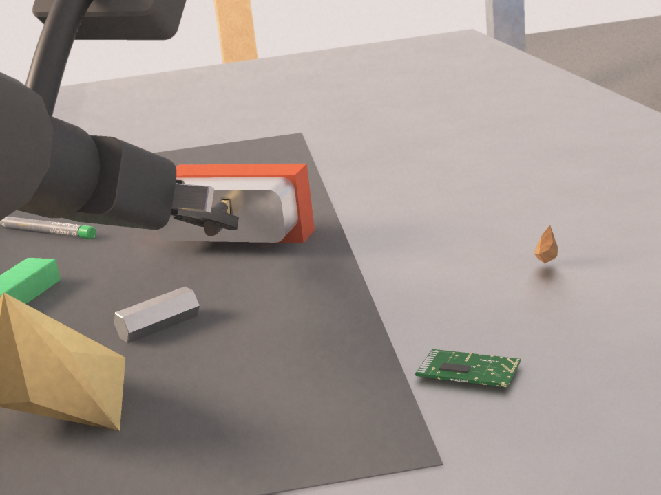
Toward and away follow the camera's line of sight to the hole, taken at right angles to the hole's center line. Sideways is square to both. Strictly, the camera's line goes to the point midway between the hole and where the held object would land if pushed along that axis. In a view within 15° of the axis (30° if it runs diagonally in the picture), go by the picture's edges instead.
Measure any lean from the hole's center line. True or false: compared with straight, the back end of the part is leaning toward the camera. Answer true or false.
true
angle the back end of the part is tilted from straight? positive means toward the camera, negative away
+13°
